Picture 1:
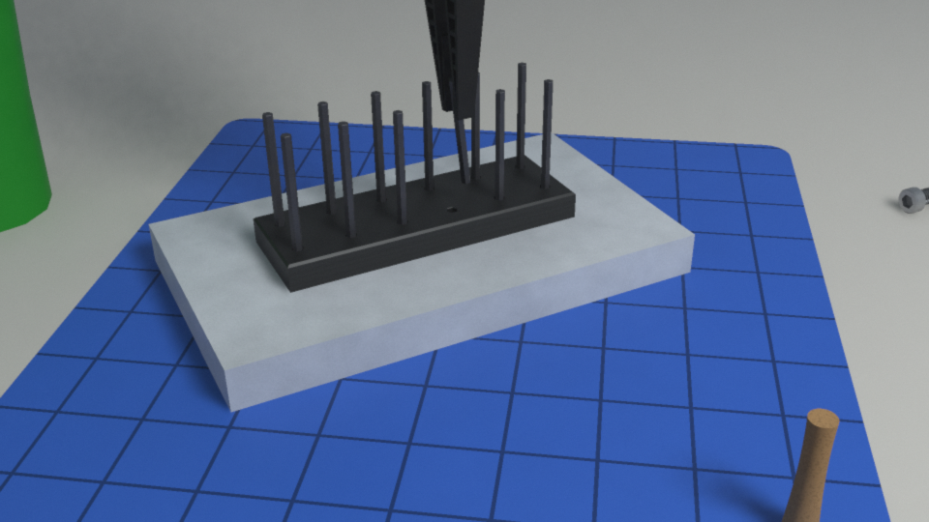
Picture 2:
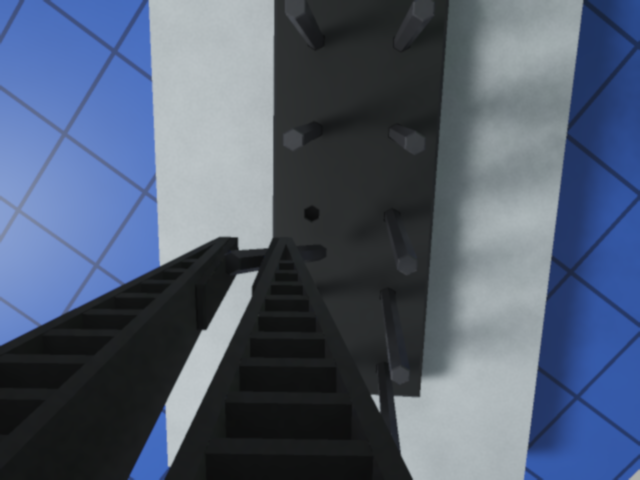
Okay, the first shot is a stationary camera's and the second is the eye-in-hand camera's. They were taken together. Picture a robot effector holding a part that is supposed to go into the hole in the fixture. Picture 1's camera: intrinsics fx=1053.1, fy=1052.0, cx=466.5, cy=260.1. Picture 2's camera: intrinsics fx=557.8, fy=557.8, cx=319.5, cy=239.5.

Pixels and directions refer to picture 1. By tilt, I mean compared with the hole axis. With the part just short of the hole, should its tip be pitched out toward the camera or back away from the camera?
Out toward the camera
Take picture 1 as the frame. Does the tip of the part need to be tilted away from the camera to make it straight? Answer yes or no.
no
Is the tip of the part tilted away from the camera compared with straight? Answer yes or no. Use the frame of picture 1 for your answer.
yes
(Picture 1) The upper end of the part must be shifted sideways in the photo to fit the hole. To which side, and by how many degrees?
Right, 4.6°
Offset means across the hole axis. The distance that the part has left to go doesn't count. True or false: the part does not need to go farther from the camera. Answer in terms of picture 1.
True
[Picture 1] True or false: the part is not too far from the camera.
False
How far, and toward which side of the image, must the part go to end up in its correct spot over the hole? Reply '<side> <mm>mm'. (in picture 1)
left 7.8mm
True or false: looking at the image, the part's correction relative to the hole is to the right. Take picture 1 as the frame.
False
